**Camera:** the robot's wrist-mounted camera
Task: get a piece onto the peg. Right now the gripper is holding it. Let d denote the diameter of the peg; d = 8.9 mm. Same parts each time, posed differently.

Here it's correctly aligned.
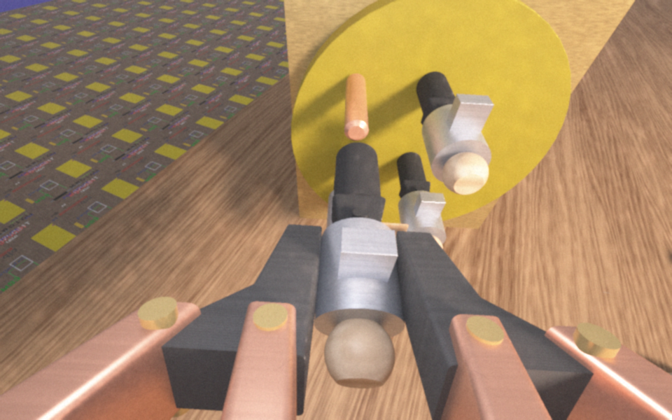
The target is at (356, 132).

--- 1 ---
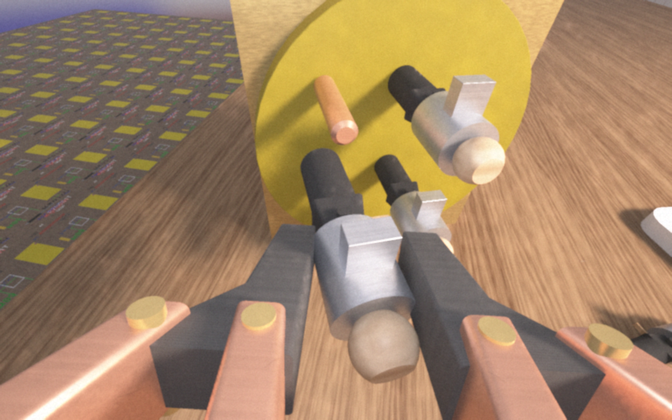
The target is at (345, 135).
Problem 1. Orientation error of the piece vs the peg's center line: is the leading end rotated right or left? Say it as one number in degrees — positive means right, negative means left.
-2
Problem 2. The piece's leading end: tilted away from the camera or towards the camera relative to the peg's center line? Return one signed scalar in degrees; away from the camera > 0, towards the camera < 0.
-1

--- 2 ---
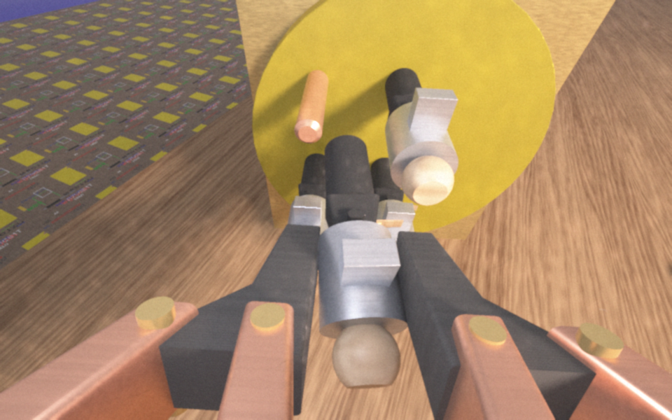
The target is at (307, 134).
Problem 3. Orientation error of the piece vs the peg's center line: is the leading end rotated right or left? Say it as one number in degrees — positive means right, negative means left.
-6
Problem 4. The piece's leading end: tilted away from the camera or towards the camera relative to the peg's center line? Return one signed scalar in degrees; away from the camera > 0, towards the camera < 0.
-6

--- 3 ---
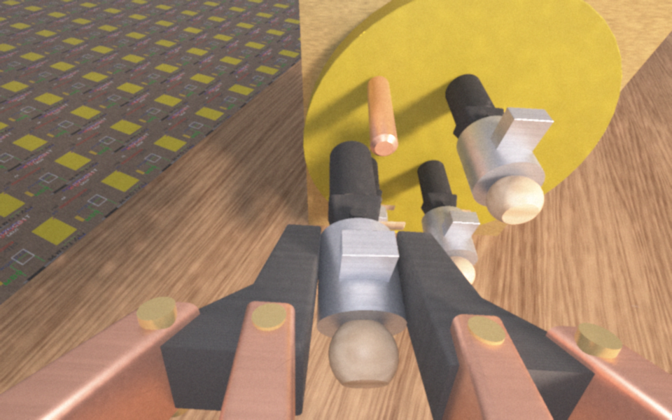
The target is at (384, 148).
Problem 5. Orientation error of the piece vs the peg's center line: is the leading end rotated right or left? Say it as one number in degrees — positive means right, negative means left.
-3
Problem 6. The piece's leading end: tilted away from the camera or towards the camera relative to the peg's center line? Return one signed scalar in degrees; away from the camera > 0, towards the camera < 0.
1
